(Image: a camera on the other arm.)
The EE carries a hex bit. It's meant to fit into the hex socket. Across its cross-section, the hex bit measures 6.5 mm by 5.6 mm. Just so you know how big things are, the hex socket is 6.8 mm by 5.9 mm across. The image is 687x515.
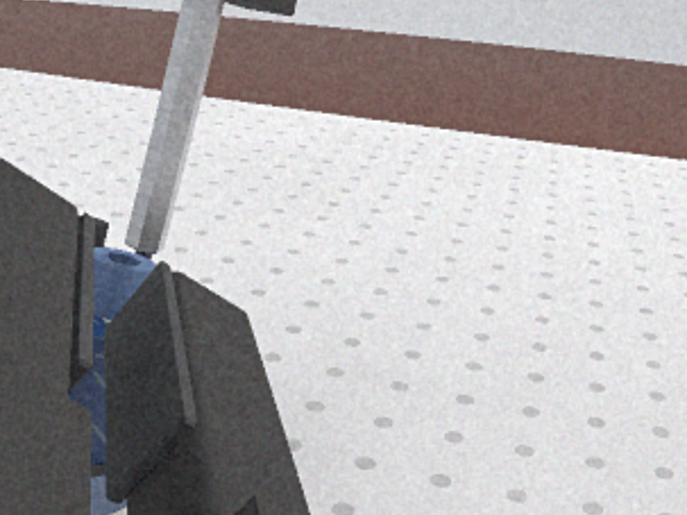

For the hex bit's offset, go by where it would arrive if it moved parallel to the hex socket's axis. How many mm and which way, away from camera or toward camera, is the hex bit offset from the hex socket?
3.4 mm toward the camera.

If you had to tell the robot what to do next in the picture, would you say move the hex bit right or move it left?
I'd say move it left.

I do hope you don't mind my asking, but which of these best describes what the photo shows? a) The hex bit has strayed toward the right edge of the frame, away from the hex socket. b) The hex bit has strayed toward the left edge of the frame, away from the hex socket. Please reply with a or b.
a

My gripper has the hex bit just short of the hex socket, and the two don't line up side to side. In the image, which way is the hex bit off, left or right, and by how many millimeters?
Right, 2.8 mm
